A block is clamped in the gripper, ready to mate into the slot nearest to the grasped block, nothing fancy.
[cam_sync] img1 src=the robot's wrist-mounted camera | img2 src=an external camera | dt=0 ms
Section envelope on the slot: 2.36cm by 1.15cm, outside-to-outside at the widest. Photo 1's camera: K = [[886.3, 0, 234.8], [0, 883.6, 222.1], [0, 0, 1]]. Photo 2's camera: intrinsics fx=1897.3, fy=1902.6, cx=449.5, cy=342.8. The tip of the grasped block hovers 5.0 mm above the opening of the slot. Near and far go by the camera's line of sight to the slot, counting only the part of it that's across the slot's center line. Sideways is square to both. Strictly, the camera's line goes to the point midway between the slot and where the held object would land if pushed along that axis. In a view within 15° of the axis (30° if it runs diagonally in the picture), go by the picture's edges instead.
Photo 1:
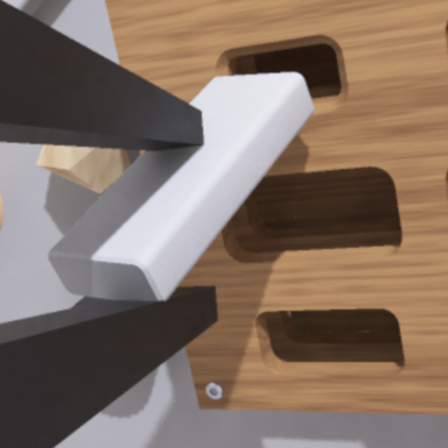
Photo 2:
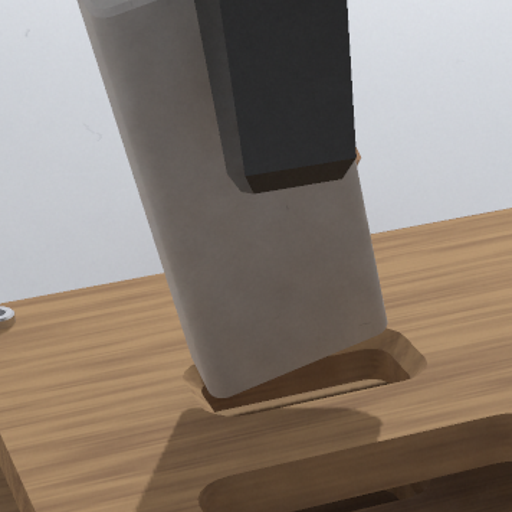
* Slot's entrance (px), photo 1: [280, 79]
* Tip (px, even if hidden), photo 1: [263, 94]
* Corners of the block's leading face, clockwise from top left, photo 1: [214, 78], [301, 73], [314, 111], [228, 113]
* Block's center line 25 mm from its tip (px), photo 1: [199, 168]
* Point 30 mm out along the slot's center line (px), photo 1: [224, 113]
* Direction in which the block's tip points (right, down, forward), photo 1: [0.48, -0.62, 0.61]
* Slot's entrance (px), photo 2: [305, 369]
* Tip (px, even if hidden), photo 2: [289, 340]
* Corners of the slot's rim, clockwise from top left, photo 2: [194, 369], [381, 330], [417, 369], [223, 411]
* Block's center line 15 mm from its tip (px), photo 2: [266, 250]
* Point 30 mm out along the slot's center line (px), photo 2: [290, 125]
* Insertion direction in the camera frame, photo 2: [0.02, 0.90, 0.44]
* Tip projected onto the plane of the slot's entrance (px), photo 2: [292, 379]
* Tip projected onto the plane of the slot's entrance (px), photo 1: [271, 89]
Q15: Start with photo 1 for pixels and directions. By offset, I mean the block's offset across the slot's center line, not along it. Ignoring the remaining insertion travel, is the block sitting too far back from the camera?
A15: Yes.
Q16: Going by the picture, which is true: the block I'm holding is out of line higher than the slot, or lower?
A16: lower
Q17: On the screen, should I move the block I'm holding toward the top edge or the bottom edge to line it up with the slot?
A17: top
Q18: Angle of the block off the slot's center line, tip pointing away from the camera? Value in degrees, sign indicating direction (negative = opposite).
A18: -20
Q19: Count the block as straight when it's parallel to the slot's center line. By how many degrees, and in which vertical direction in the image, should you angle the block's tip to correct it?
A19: 12° down
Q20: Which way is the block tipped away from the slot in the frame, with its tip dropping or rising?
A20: rising
